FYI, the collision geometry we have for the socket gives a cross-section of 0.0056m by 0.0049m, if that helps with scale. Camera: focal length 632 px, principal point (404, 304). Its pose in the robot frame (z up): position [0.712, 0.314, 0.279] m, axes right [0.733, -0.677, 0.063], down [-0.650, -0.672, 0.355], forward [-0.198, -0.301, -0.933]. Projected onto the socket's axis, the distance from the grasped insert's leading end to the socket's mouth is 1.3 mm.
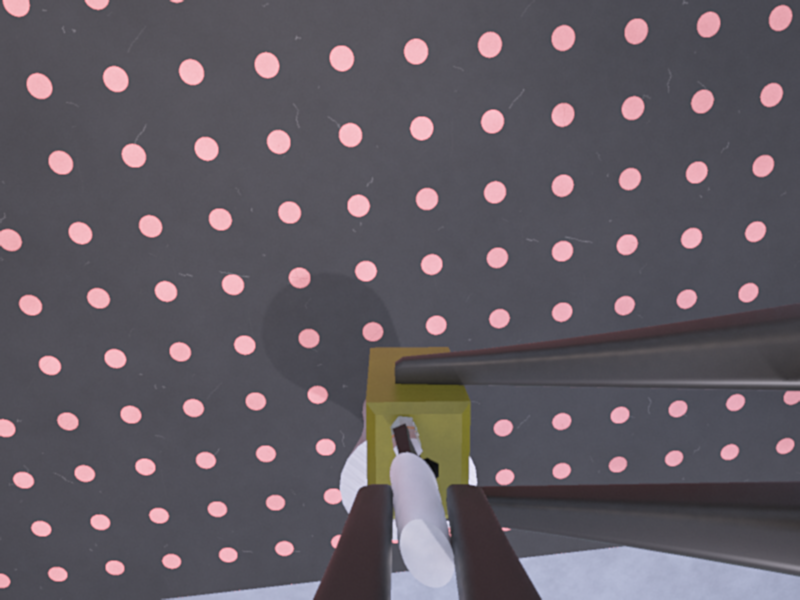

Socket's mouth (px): (426, 470)
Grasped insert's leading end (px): (403, 427)
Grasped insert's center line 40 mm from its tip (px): (425, 543)
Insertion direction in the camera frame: [-0.03, -0.18, 0.98]
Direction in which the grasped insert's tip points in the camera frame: [-0.07, -0.19, 0.98]
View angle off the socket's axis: 25°
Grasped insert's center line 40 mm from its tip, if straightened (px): (413, 539)
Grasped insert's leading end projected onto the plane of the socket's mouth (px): (403, 424)
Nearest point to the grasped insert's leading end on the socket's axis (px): (427, 473)
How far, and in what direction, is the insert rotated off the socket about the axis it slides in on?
23 degrees counterclockwise
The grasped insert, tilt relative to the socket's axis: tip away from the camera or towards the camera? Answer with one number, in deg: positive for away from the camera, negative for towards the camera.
-1
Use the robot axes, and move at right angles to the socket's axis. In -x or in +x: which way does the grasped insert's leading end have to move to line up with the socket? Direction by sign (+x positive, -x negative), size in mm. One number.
-3
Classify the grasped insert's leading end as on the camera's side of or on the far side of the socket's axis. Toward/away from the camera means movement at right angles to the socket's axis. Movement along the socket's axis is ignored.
Camera's side
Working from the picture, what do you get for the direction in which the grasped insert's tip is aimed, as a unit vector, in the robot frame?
[-0.12, -0.11, -0.99]
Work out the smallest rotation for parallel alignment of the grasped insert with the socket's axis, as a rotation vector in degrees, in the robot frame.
[-2, -1, 0]
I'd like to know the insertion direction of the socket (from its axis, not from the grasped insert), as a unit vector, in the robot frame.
[-0.10, -0.15, -0.98]
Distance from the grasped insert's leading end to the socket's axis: 11 mm
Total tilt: 3°
